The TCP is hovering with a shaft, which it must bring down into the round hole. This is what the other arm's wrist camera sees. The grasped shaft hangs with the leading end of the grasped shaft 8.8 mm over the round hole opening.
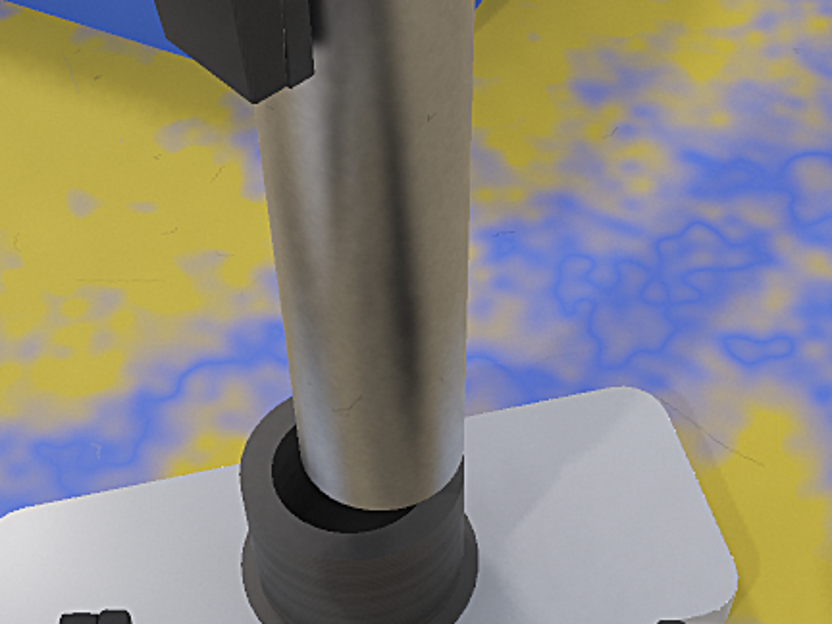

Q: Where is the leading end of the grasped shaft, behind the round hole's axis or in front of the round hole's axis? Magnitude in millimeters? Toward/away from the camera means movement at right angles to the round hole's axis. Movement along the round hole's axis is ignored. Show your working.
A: Tip at [381, 443], round hole at [352, 466]
Gap along the axis ≈ 8.8 mm
Pushed straight in, it lands at [384, 491]
Its miss has a component of 27.1 px toward the viewer
Scale that way ≈ 7.07 px/mm
Offset = 27.1 / 7.07 = 3.8 mm
So: 3.8 mm in front
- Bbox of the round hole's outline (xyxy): [271, 404, 432, 532]
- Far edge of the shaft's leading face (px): [376, 380]
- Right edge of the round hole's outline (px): [432, 461]
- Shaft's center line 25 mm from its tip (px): [372, 277]
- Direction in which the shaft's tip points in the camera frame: [0.02, 0.55, 0.83]
